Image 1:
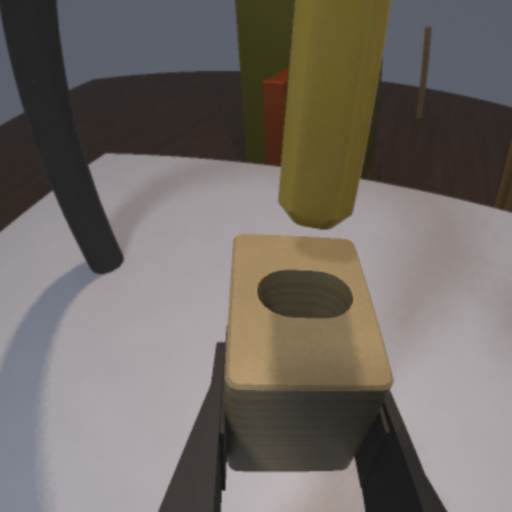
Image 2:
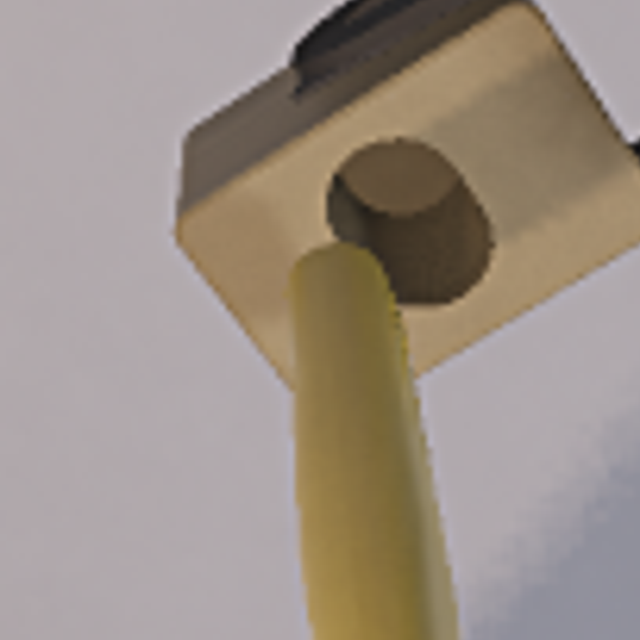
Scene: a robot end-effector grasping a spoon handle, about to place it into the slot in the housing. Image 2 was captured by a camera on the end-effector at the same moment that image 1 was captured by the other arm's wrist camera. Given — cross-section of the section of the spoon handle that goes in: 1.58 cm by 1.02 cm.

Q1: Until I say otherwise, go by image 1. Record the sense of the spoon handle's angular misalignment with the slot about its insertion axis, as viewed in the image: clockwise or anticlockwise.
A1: clockwise

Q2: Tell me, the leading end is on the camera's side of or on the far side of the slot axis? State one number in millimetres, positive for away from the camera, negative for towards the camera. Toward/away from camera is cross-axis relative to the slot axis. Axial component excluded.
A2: 8.7

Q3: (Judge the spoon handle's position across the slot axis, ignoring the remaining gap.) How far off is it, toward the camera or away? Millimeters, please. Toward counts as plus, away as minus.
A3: -8.7 mm
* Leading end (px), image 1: (313, 220)
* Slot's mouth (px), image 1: (305, 292)
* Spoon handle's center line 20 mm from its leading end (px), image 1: (326, 131)
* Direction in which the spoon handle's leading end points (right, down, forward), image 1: [-0.06, 0.71, 0.70]
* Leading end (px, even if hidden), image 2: (345, 299)
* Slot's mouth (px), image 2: (410, 224)
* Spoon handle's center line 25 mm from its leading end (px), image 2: (356, 393)
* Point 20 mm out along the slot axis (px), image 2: (425, 285)
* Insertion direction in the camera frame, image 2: [-0.01, -0.58, 0.82]
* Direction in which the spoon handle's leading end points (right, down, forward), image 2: [-0.01, -0.58, 0.81]
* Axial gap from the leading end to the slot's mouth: 12.9 mm
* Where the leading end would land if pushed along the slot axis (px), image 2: (339, 260)
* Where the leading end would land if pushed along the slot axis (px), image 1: (305, 267)

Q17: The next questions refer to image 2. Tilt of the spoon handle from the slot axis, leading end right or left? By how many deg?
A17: 0°

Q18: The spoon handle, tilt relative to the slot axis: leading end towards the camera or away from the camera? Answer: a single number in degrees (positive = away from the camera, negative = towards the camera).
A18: 0
